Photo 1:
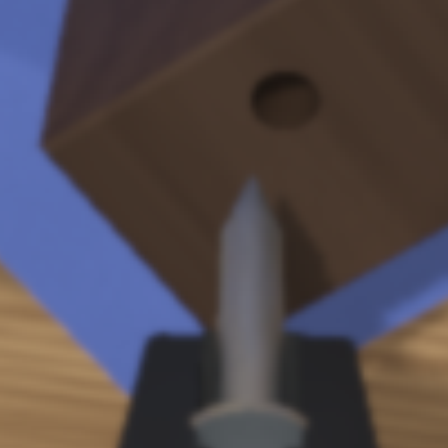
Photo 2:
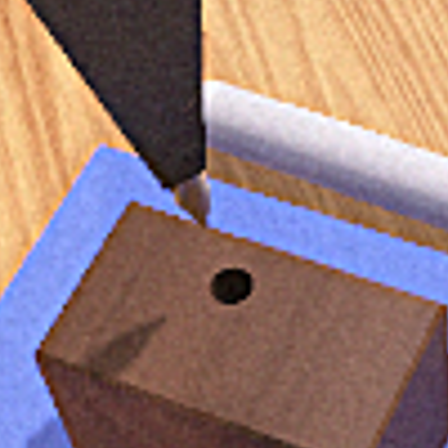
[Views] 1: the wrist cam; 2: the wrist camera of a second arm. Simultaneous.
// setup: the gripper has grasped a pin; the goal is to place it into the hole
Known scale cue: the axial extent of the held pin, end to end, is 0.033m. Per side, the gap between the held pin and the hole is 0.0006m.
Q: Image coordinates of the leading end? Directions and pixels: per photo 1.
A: (253, 180)
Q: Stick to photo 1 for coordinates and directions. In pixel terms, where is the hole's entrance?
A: (285, 100)
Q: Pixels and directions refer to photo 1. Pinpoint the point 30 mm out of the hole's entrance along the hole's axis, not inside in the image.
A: (285, 300)
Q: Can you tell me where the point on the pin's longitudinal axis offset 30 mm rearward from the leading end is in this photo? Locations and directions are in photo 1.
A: (249, 436)
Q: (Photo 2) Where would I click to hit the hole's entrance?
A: (231, 286)
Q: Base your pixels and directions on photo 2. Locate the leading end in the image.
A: (205, 225)
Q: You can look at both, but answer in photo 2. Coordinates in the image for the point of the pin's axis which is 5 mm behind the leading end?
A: (197, 205)
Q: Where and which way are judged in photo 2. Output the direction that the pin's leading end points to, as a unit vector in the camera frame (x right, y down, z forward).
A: [0.16, 0.50, 0.85]
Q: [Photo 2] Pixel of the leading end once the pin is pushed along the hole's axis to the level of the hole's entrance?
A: (218, 274)
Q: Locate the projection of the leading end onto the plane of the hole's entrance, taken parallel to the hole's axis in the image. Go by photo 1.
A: (254, 107)
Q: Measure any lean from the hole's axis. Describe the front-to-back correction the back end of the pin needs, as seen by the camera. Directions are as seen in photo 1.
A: Leaning toward the camera
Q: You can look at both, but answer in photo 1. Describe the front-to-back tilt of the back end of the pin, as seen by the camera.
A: Leaning away from the camera
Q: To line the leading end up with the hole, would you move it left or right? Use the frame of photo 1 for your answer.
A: Right
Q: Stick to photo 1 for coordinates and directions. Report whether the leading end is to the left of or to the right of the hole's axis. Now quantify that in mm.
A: Left, 2.8 mm
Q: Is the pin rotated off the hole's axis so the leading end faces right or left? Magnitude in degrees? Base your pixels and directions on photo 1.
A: Left, 0.1°
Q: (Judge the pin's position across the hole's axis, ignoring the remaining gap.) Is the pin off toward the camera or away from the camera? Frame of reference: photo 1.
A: away from the camera
